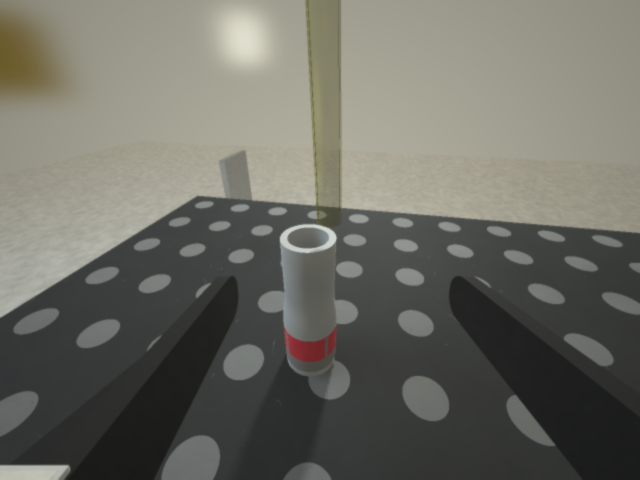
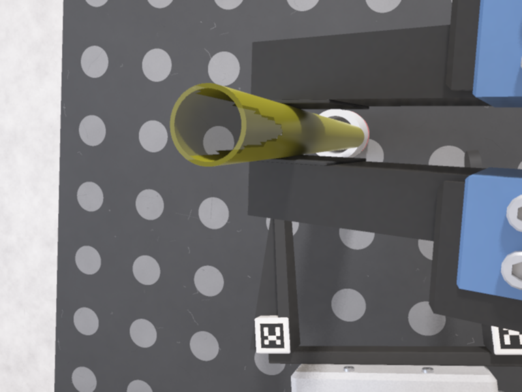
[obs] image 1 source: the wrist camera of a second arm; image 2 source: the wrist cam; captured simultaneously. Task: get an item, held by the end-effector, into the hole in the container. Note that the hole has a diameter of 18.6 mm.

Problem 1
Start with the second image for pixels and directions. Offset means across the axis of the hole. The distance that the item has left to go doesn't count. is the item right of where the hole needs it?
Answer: yes
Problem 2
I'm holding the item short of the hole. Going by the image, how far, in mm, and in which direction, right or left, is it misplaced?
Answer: 9.3 mm, right
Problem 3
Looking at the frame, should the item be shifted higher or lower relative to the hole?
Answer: Higher
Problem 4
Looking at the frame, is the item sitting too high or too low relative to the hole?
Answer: Too low
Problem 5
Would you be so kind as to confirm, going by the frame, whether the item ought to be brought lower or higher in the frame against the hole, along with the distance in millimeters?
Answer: Higher, 0.8 mm
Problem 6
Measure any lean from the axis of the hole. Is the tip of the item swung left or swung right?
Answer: It's swung right.
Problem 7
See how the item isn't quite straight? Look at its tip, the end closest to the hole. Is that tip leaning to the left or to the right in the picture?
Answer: Right
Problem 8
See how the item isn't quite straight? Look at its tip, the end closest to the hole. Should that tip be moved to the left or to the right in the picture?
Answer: Left
